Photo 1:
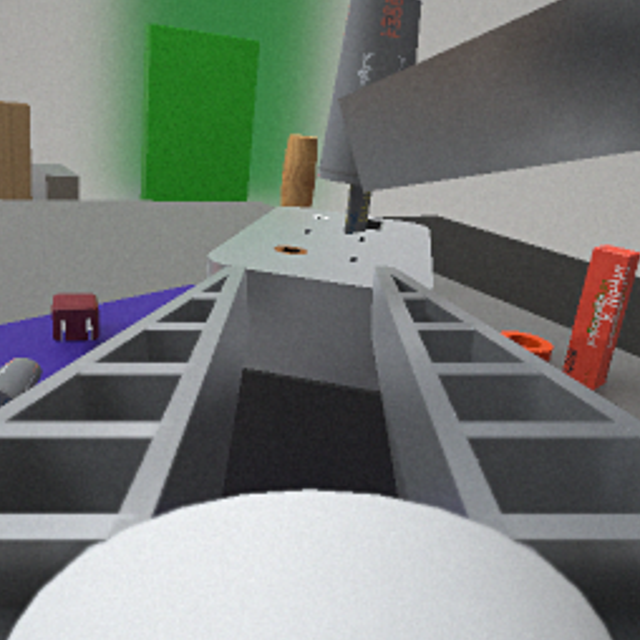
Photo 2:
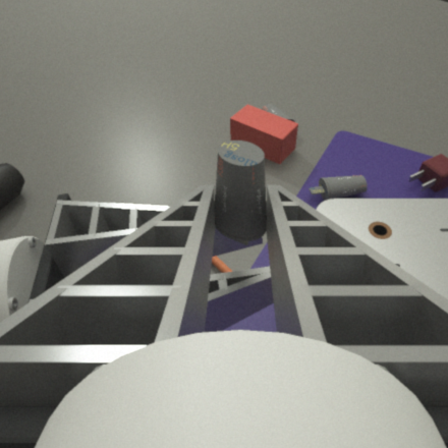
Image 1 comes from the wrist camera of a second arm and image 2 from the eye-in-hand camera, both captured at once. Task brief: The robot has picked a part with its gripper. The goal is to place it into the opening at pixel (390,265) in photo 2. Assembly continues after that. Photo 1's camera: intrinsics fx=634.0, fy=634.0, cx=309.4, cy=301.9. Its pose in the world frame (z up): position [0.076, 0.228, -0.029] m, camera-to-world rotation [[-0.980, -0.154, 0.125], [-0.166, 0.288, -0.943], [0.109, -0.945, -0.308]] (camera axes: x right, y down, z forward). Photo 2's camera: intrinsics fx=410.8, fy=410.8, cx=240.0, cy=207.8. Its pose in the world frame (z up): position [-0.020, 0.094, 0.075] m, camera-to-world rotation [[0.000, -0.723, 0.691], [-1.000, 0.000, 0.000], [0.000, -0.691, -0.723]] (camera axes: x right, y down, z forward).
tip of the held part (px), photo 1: (355, 232)
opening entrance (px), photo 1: (353, 259)
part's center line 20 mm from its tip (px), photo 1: (368, 136)
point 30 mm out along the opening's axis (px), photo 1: (366, 167)
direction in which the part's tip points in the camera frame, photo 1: [-0.11, 0.95, 0.30]
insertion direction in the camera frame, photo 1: [-0.11, 0.95, 0.31]
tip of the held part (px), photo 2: (239, 241)
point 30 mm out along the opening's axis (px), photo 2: (410, 221)
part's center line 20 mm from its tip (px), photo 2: (240, 207)
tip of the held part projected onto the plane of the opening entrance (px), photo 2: (239, 273)
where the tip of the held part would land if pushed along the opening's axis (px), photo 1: (341, 331)
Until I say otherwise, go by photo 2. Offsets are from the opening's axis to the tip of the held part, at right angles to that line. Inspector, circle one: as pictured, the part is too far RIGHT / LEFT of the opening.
Left
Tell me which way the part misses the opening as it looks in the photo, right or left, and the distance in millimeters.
Left, 64.4 millimeters
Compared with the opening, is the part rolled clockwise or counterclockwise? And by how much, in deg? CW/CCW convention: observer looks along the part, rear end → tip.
27 deg clockwise
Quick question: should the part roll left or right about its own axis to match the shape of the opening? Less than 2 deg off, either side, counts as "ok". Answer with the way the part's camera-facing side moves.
right
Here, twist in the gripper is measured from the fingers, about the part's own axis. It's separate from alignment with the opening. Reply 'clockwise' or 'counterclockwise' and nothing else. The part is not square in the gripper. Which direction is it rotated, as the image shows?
clockwise
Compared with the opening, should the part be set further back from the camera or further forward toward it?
Further back
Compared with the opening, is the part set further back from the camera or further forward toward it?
Further forward
